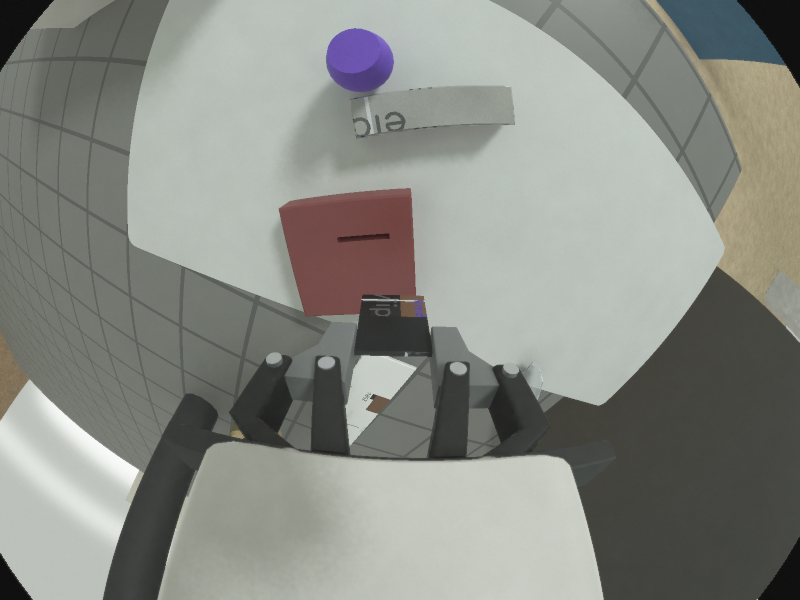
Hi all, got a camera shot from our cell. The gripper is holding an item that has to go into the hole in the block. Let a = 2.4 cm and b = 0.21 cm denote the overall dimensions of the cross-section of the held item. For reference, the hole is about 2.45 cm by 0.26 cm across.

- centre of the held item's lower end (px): (393, 296)
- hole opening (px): (363, 237)
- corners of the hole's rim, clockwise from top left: (336, 237), (389, 233), (389, 238), (337, 242)
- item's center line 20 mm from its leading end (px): (393, 329)
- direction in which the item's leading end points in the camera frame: [-0.01, -0.59, 0.81]
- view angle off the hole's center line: 21 deg
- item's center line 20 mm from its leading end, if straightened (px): (391, 328)
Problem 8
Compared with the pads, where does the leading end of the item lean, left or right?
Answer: left
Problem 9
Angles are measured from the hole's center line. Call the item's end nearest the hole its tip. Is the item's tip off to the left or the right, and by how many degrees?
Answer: The left, 2°
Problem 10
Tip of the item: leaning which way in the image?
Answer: Left
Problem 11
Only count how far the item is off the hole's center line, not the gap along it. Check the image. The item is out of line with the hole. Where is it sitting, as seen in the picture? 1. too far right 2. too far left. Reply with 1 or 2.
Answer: 1
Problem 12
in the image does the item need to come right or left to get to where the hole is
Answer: left
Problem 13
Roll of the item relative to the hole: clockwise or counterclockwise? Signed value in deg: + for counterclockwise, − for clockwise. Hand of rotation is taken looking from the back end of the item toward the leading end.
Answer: -6
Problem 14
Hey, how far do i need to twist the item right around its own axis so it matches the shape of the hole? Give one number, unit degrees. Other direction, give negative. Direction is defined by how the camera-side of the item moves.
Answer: -6
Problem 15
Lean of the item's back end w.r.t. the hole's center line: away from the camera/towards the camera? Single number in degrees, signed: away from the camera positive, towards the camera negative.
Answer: 1
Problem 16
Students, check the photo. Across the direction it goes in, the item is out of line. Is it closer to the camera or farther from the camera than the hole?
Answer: Farther
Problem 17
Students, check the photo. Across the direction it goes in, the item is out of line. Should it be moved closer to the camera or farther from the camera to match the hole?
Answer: Closer
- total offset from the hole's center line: 20 mm
